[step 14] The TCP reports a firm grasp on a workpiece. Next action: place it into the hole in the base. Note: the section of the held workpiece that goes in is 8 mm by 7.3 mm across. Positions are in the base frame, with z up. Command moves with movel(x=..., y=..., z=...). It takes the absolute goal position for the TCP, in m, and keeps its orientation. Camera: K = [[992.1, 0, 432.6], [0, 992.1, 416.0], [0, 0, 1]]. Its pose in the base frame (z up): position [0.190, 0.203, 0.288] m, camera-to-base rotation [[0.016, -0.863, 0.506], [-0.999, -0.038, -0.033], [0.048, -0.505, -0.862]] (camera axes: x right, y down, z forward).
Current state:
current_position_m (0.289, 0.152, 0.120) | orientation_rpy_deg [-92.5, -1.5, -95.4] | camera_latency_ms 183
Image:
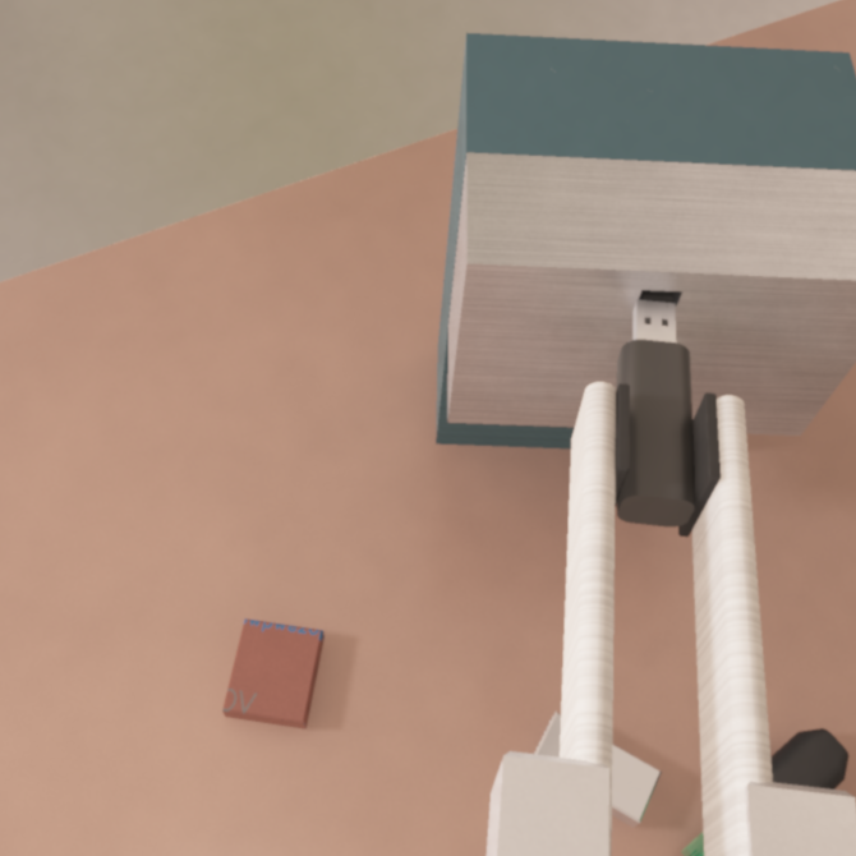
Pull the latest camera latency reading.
183 ms

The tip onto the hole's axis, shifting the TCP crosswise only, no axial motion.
movel(x=0.289, y=0.151, z=0.122)
